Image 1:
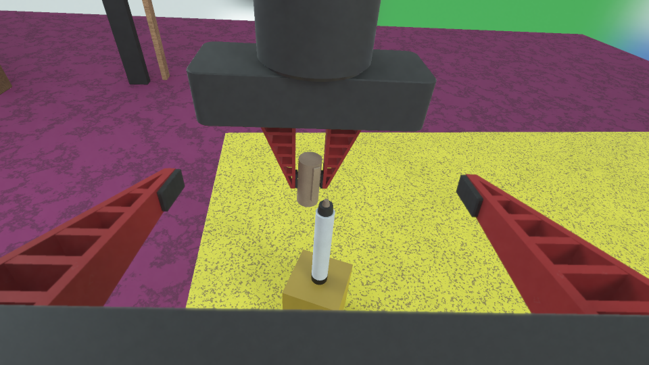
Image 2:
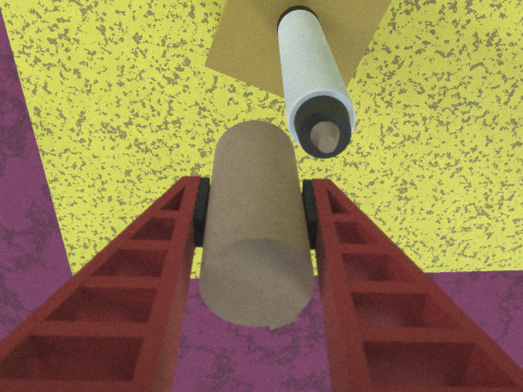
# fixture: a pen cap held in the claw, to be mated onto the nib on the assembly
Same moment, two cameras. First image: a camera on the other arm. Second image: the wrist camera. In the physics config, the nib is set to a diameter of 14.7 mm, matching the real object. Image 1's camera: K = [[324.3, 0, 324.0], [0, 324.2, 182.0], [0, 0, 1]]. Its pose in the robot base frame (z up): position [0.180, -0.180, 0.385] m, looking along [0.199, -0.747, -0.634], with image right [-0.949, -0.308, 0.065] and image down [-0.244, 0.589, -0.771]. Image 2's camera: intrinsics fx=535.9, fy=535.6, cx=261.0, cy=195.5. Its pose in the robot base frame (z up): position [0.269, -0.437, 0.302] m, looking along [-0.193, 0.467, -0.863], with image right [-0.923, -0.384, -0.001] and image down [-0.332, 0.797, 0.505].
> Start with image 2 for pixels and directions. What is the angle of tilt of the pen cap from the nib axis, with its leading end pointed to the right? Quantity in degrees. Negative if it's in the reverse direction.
-1.0

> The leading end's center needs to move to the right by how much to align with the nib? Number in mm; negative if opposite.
18

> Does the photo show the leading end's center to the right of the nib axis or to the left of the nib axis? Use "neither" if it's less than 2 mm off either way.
left

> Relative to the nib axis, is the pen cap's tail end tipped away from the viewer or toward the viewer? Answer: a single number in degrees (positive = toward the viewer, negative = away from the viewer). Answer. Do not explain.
-1.5

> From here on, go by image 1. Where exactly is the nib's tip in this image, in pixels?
[326, 200]

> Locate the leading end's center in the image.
[307, 199]

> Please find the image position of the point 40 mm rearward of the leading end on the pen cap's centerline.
[310, 164]

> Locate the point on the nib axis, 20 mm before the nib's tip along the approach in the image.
[328, 183]

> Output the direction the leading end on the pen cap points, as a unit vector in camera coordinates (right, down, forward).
[-0.09, 0.76, 0.65]

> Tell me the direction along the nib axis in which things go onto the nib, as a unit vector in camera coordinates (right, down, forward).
[-0.06, 0.77, 0.63]

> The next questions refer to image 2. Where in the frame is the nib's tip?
[327, 144]

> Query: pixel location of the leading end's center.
[254, 156]

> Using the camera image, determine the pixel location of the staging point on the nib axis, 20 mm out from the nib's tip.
[337, 185]

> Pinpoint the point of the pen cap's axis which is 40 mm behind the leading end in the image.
[256, 261]

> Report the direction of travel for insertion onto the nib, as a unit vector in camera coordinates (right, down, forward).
[0.00, -0.50, 0.86]

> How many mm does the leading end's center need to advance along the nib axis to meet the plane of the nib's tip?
3 mm

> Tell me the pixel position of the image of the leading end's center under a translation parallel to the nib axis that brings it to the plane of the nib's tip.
[254, 152]

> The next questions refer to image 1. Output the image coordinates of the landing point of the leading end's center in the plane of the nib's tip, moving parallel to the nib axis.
[307, 201]

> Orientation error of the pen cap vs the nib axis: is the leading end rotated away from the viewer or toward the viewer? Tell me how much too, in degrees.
away, 1.2°

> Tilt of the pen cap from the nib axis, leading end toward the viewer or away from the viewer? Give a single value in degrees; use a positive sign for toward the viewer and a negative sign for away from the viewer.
-1.2
